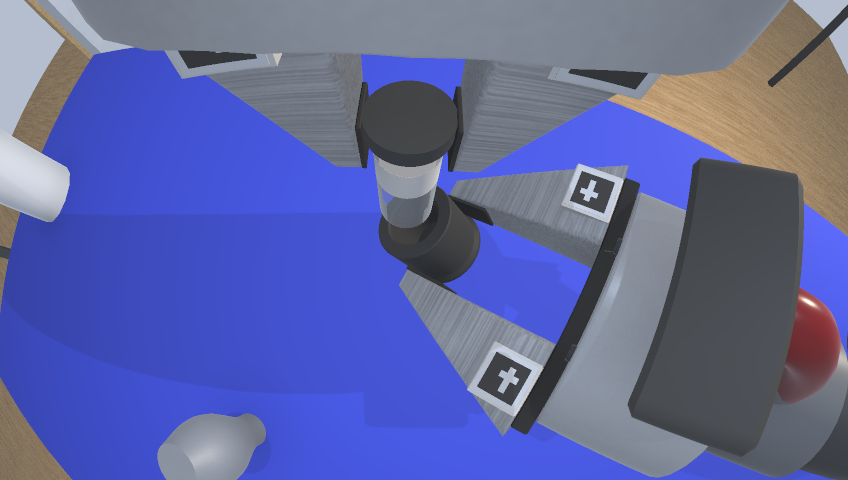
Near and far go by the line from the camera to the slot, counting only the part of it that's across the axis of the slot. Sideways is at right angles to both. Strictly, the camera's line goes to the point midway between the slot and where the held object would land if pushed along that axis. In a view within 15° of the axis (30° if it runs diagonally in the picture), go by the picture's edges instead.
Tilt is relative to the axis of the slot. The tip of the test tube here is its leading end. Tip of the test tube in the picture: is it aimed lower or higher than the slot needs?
lower
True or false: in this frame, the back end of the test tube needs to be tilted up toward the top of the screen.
False
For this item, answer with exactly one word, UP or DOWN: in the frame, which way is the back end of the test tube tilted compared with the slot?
UP
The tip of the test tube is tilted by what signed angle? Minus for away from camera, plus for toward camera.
-27°
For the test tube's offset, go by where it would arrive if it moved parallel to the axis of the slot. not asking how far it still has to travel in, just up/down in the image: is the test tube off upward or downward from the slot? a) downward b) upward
b
